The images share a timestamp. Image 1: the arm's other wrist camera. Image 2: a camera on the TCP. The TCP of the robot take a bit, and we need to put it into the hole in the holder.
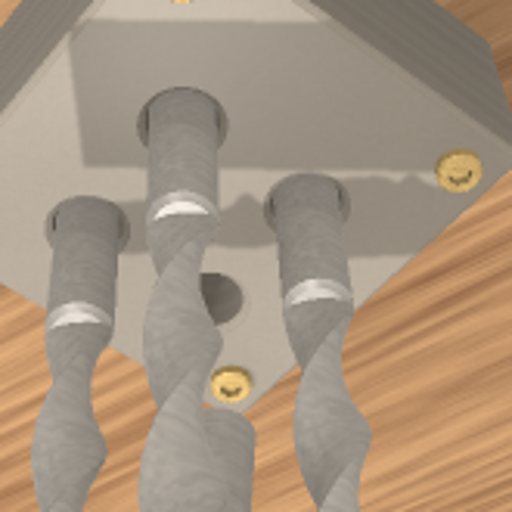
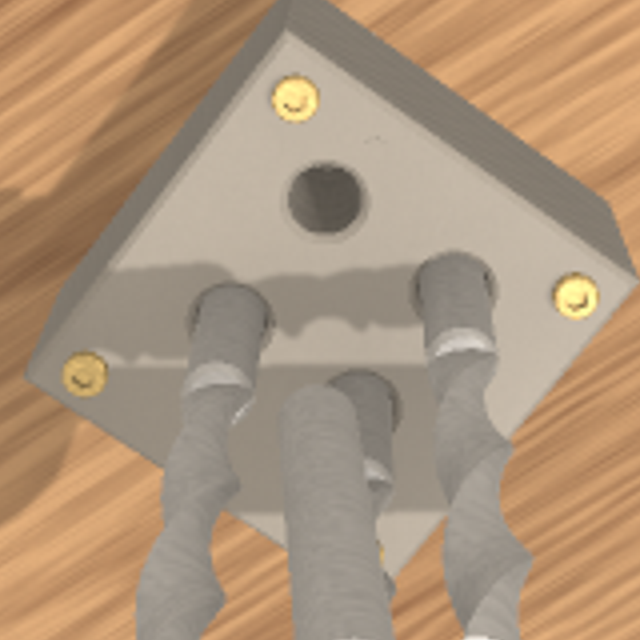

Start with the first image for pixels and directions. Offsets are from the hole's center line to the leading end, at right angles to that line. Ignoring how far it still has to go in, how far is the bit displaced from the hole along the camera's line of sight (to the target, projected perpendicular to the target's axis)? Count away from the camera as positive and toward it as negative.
-10 mm

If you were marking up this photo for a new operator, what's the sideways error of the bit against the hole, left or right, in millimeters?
Right, 1 mm
